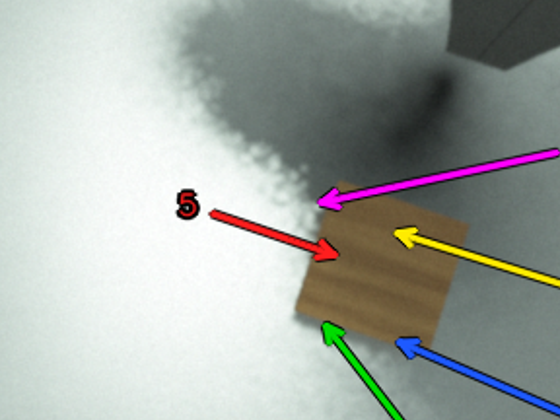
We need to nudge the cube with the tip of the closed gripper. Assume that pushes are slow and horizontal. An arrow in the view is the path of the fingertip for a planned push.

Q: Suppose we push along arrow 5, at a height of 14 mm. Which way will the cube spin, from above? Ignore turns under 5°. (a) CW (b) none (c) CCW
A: b
